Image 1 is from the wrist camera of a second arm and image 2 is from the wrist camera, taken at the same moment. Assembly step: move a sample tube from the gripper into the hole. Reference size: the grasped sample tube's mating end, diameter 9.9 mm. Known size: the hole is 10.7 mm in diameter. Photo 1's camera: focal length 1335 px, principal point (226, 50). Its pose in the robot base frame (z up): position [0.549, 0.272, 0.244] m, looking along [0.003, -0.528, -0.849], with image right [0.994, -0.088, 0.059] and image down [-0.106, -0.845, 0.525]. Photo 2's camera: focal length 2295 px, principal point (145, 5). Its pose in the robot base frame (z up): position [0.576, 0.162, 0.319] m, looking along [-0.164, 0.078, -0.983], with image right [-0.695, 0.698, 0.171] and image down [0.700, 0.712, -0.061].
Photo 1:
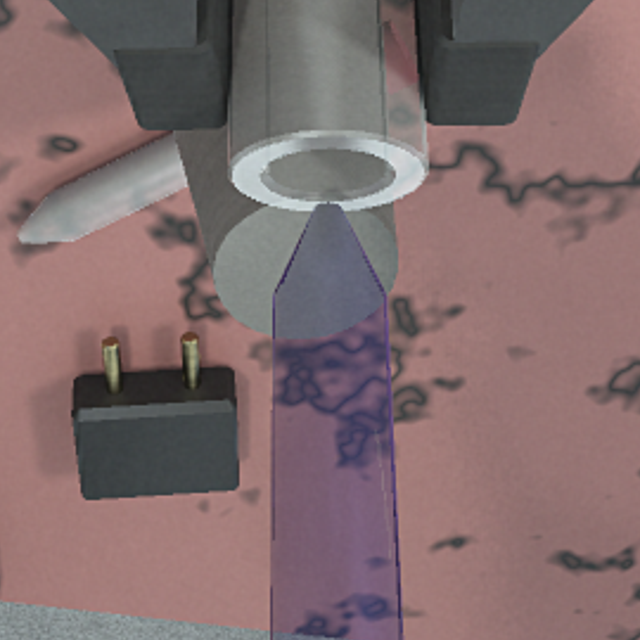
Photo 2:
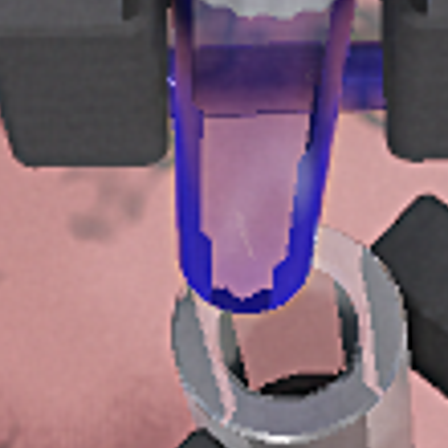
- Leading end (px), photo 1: (327, 208)
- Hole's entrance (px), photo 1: (327, 176)
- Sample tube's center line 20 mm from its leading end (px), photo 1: (332, 423)
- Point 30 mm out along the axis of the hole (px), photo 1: (337, 534)
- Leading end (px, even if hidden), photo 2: (242, 282)
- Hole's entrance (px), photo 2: (287, 326)
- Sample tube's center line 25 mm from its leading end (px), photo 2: (250, 173)
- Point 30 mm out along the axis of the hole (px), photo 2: (255, 159)
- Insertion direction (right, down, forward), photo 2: [0.12, 0.48, 0.87]
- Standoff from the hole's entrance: 1.3 mm
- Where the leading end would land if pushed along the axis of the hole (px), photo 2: (244, 288)
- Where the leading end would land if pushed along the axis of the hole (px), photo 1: (327, 195)
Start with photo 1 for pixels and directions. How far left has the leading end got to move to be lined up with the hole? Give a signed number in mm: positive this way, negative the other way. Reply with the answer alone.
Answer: -0.1
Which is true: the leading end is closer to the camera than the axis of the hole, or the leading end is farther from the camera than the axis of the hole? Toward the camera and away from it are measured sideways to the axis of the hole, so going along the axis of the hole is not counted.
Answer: Farther
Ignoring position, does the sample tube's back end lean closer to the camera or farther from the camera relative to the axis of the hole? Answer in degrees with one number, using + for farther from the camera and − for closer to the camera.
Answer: -8
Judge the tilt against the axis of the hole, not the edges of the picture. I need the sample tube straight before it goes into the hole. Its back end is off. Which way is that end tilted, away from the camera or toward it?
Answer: Toward the camera.
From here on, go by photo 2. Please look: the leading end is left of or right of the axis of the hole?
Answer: Left
